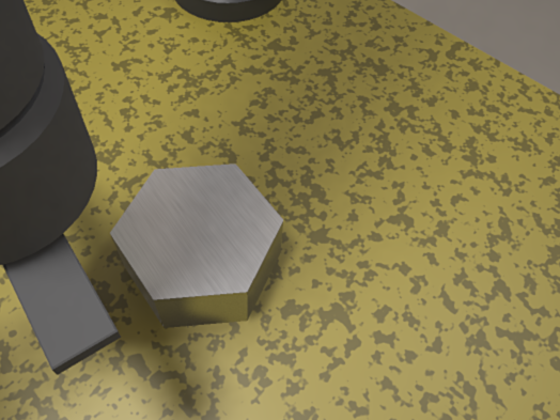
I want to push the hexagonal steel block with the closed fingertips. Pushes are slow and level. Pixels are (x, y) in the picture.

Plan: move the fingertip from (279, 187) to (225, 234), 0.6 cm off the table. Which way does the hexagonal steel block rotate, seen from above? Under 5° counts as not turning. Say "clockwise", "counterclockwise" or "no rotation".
no rotation
